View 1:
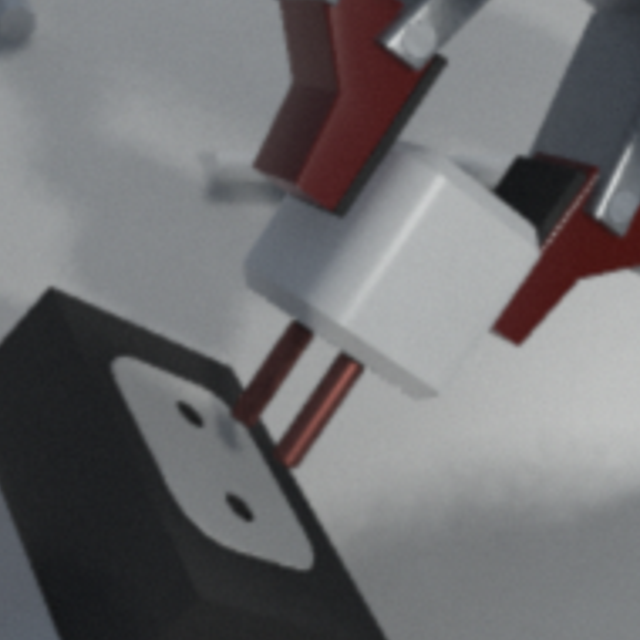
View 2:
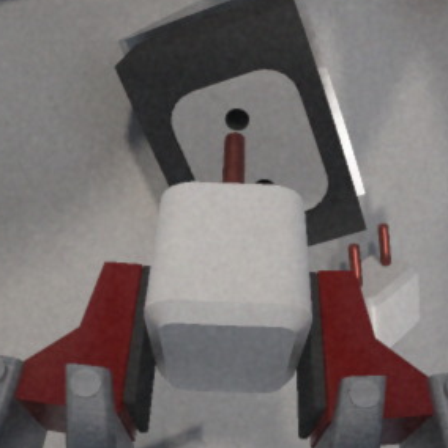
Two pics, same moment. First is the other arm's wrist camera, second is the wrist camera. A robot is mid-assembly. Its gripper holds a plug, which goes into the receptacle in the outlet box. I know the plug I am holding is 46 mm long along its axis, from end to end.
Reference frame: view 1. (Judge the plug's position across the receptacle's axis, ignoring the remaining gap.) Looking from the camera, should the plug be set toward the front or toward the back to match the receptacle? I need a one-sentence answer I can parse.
It should be set toward the front.

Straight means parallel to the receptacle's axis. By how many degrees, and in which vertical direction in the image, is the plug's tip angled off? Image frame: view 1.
11° down

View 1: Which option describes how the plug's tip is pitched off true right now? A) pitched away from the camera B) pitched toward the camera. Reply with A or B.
B

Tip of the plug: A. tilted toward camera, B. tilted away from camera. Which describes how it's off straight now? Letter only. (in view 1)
A

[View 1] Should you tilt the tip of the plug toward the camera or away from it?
away

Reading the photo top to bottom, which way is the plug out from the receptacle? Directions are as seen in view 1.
Toward the bottom

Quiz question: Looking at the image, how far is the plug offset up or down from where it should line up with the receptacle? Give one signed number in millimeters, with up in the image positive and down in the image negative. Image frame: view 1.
-3 mm
